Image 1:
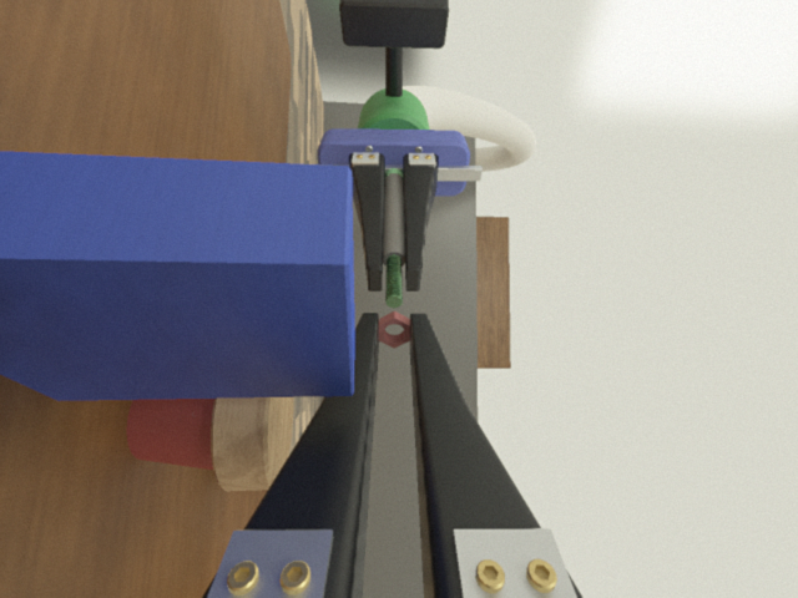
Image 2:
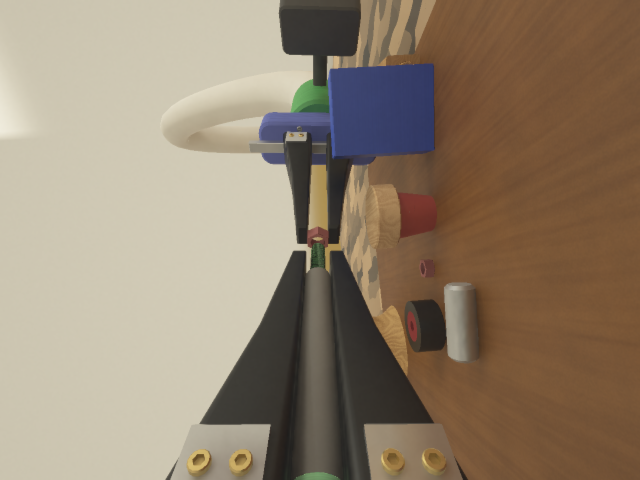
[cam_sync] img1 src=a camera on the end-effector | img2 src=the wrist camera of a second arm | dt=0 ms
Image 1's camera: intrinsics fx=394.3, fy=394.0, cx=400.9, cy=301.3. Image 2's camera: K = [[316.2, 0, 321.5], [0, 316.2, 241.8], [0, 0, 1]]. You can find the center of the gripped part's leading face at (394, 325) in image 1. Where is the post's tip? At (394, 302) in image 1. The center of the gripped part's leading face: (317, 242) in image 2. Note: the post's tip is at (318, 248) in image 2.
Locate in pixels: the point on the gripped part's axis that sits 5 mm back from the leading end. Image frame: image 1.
(394, 331)

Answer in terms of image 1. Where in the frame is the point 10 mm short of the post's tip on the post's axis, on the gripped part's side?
(394, 317)

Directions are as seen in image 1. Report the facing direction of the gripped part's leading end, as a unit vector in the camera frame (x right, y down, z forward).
[-0.01, -0.42, 0.91]

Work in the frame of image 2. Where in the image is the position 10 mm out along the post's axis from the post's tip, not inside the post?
(318, 241)

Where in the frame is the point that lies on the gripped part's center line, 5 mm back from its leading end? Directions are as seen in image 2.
(317, 237)

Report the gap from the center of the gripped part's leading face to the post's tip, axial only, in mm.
12.9 mm

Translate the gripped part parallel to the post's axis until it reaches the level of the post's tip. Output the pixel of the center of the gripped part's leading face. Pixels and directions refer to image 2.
(317, 252)

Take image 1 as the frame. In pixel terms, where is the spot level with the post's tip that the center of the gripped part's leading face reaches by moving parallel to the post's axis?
(394, 305)

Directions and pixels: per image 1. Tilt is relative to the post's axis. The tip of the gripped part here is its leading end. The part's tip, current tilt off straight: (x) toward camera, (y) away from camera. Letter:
y

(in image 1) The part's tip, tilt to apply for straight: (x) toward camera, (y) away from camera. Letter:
x

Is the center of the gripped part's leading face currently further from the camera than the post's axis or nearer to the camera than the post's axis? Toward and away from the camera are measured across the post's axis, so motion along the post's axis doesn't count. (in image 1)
further

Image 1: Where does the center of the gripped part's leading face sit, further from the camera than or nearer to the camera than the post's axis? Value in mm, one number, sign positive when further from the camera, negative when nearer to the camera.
2.1
